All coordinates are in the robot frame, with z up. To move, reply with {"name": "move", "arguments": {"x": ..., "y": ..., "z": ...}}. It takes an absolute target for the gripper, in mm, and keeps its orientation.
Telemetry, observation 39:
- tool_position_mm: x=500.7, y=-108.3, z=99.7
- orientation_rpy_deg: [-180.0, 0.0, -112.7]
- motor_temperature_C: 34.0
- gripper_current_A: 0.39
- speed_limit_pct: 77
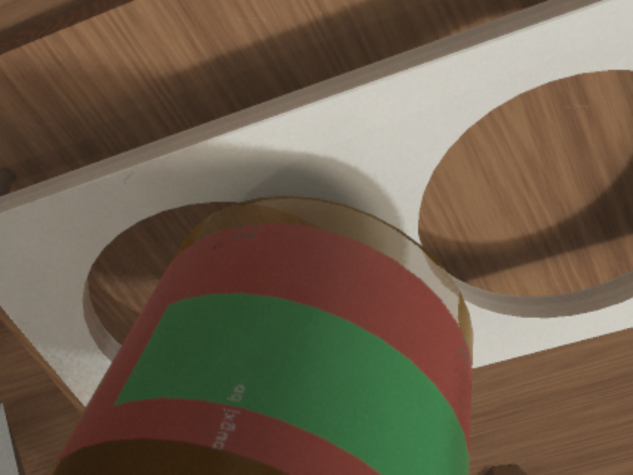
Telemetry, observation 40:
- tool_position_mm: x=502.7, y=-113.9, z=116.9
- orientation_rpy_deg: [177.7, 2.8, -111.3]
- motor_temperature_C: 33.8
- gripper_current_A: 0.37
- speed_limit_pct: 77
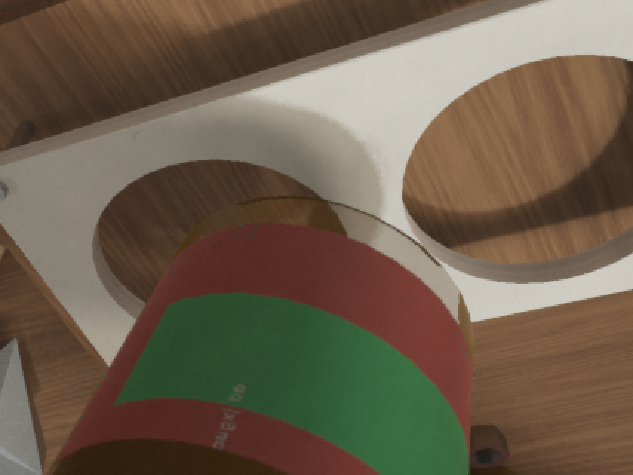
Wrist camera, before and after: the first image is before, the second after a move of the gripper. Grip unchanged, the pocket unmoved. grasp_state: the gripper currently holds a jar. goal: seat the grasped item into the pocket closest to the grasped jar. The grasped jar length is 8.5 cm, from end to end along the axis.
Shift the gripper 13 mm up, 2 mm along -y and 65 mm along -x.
{"name": "move", "arguments": {"x": 437.7, "y": -115.9, "z": 129.9}}
